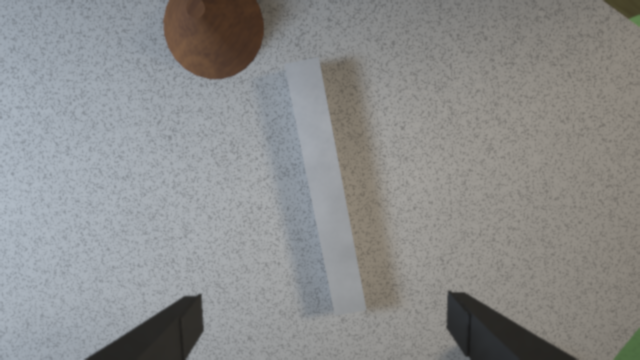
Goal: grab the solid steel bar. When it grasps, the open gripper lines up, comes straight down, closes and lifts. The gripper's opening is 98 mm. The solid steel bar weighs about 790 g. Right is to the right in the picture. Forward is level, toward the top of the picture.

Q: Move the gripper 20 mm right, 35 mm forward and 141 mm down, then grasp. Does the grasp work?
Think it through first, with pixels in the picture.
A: Open fingertips: (287, 182) and (405, 181)
Their height above the table: 6 mm
Way in: clear.
The fingers overlap it by 13 mm from their tips.
Width at the pads: 27 mm
Once gripped, the pads press on it head-on.
Weight: about 790 g
Center of mass: (327, 190), 7 mm horizontally from the middle of where it's gripped
The pads can hold that.
Answer: Yes.
